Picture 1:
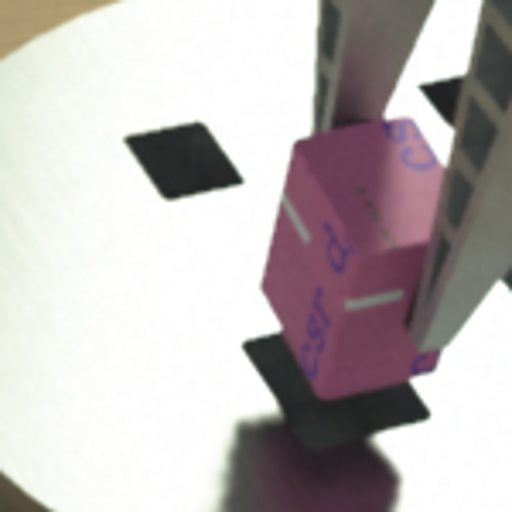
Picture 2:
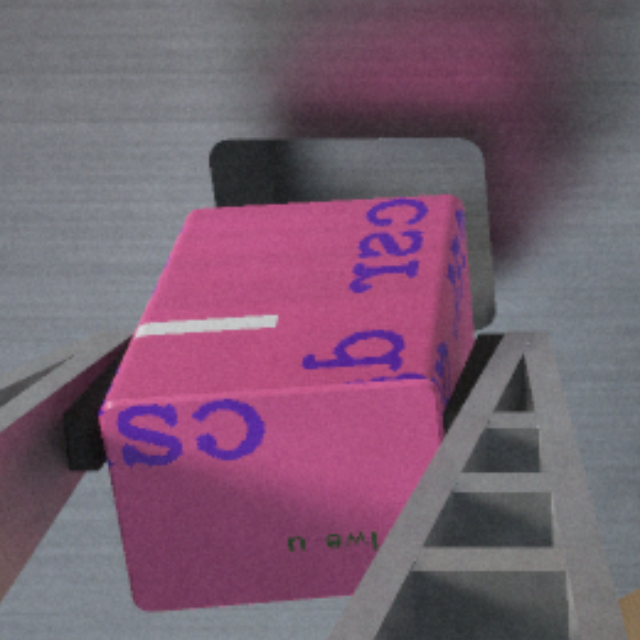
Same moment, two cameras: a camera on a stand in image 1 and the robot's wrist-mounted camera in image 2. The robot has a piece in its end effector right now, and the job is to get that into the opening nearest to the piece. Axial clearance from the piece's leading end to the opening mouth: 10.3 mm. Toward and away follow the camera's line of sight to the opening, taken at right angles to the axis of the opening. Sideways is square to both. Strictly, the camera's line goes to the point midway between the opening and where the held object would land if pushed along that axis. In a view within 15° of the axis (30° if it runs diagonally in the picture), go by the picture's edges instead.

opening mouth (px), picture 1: (335, 379)
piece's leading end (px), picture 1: (347, 329)
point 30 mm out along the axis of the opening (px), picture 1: (364, 219)
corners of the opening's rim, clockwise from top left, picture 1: (233, 340), (361, 310), (439, 420), (308, 451)
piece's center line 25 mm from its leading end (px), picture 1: (379, 206)
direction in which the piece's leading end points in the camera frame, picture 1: [-0.04, 0.55, 0.84]
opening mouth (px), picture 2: (355, 237)
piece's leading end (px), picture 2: (336, 293)
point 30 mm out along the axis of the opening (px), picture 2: (263, 421)
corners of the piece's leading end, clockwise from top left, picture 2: (184, 207), (462, 191), (477, 373), (212, 391)
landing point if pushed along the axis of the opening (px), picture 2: (363, 237)
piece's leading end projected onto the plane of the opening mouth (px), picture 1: (337, 383)

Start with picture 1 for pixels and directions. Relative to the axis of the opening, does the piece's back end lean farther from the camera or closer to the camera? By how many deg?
closer, 6°

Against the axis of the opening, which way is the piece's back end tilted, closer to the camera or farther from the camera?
closer

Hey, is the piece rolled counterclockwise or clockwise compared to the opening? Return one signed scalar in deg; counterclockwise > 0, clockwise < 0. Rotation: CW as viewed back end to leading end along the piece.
0

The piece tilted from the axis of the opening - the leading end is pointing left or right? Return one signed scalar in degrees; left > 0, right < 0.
3

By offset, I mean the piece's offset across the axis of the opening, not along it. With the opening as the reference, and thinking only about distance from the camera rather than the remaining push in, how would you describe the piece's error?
Closer to the camera than the target

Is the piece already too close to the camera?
Yes

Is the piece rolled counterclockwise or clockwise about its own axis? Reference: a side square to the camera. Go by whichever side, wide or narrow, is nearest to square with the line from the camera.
counterclockwise
